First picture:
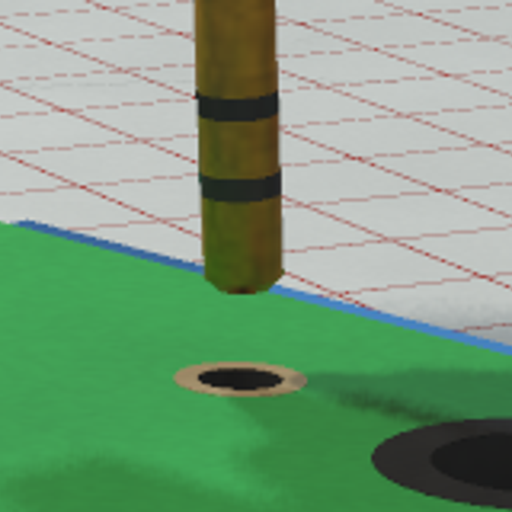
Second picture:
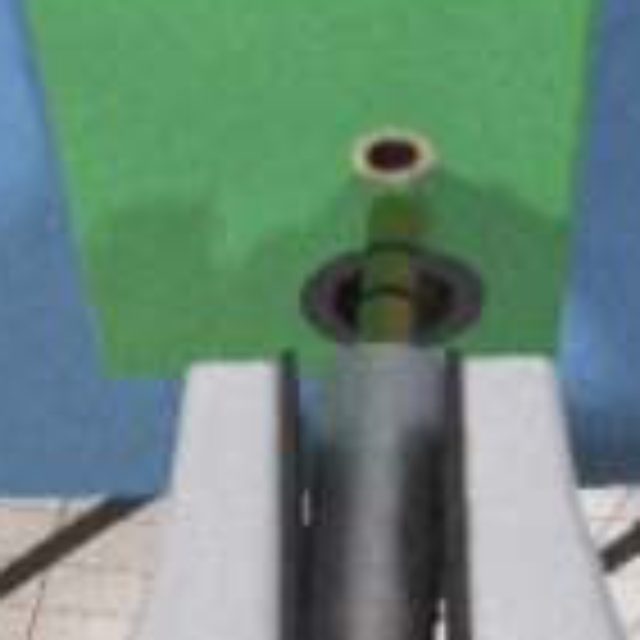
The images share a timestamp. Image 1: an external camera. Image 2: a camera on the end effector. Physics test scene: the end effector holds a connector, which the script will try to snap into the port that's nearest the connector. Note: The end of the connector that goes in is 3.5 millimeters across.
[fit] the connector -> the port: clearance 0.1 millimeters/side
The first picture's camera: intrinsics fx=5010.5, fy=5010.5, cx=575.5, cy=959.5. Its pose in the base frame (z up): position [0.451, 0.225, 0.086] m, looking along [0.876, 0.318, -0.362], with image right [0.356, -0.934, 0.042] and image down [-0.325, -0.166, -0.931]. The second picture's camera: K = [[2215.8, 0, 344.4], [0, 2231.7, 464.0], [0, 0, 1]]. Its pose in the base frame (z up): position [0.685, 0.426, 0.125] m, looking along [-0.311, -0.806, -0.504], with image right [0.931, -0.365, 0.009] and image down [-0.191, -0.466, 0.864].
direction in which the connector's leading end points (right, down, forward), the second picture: [0.06, -0.86, 0.50]
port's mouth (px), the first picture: (240, 379)
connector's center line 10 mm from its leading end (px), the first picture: (236, 58)
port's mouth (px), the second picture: (392, 155)
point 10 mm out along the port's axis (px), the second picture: (395, 275)
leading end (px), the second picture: (394, 204)
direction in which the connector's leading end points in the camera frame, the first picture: [0.01, 0.91, 0.41]
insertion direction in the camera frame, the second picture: [-0.01, -0.86, 0.50]
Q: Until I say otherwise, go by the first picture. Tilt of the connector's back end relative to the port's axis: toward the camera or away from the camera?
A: toward
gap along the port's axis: 4.1 mm
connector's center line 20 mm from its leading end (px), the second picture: (379, 459)
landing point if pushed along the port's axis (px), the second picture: (393, 155)
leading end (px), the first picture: (244, 286)
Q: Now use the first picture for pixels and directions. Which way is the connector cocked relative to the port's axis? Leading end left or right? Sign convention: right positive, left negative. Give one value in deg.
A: 2.9
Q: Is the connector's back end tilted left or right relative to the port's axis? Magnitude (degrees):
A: 2.9° left
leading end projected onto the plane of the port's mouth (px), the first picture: (242, 379)
